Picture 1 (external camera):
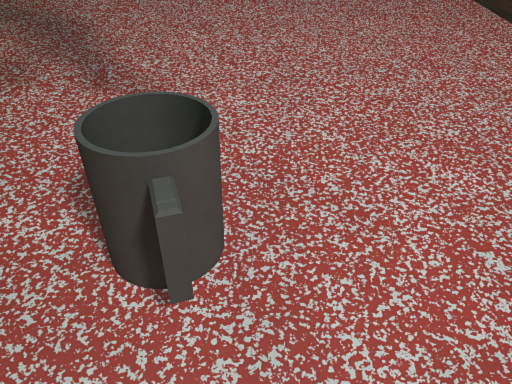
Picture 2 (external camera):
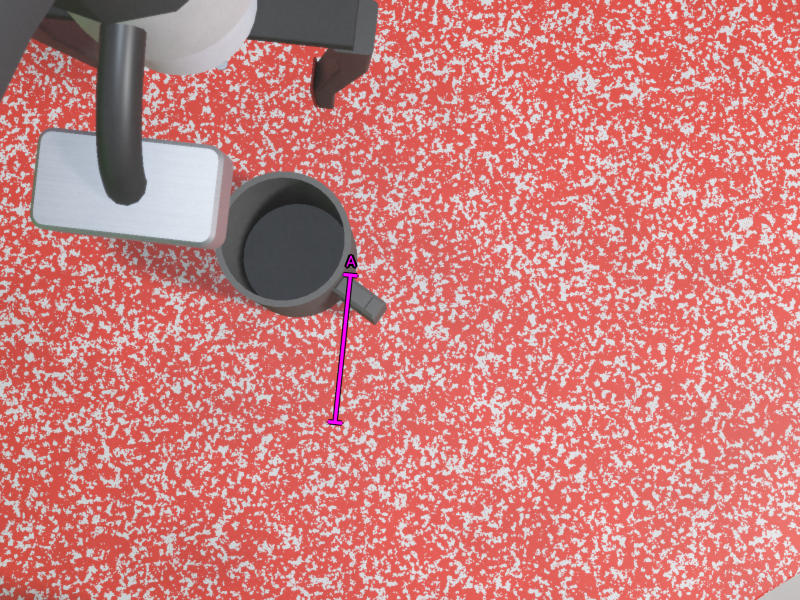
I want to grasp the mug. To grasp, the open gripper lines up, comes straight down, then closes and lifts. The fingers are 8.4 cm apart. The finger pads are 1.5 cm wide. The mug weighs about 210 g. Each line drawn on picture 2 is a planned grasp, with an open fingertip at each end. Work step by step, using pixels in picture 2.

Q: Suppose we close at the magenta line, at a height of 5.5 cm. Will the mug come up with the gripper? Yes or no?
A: Open fingertips: (335, 422) and (350, 275)
Way in: a finger hits the mug at (344, 266).
Answer: No
